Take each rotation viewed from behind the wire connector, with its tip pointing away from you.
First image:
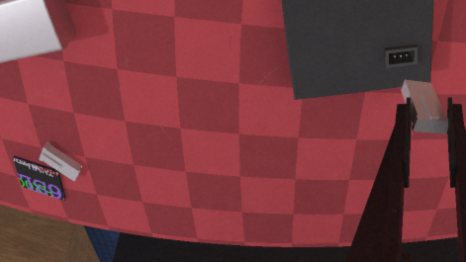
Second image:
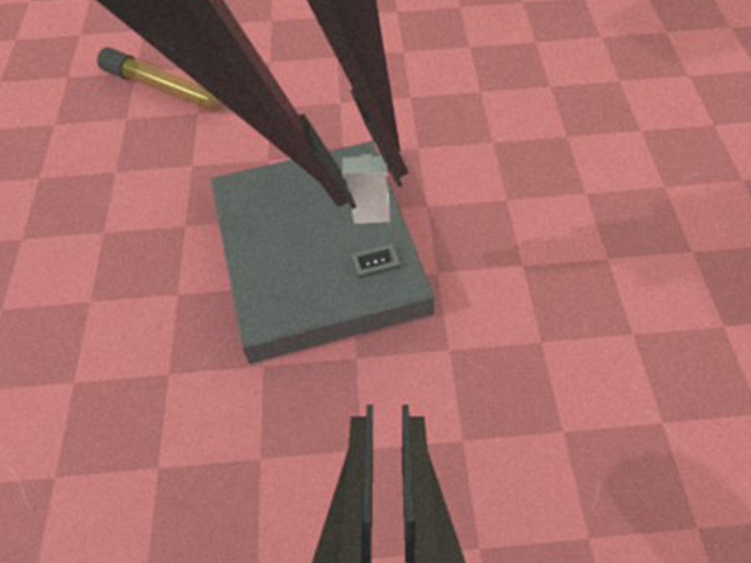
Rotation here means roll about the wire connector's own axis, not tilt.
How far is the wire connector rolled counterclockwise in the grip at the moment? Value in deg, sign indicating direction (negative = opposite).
-18
